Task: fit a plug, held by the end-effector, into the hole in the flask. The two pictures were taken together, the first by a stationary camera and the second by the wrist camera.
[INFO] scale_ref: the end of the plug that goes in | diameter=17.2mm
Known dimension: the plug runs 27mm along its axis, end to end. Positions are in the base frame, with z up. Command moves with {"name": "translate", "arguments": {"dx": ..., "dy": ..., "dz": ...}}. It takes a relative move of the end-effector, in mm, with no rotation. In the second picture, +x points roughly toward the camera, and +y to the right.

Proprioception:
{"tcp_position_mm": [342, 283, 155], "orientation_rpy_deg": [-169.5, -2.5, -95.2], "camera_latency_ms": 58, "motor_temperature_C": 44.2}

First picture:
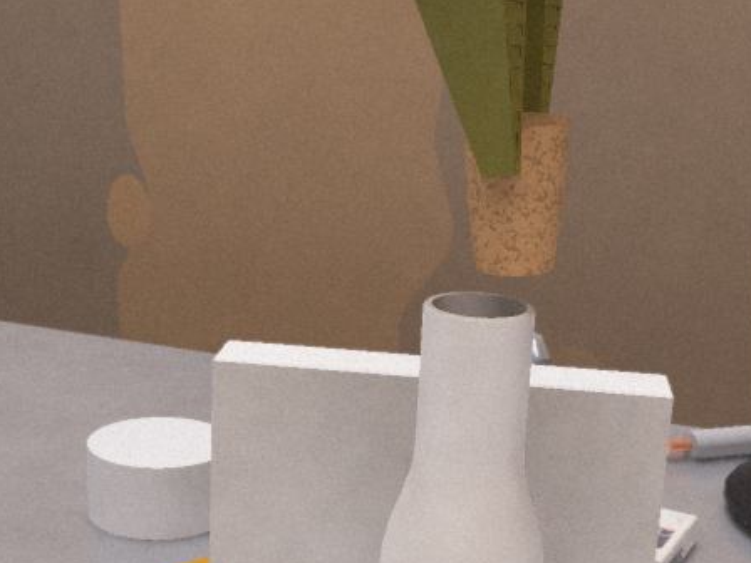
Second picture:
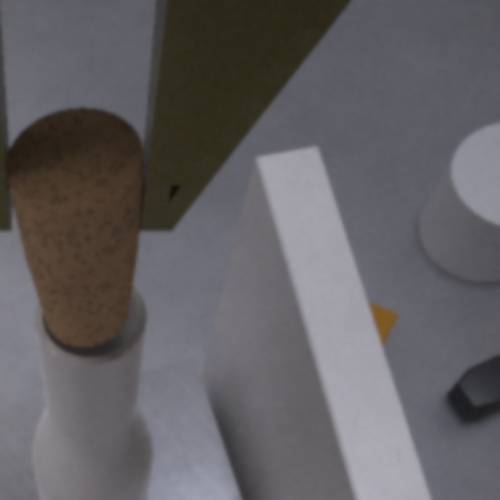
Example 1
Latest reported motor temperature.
44.2 C
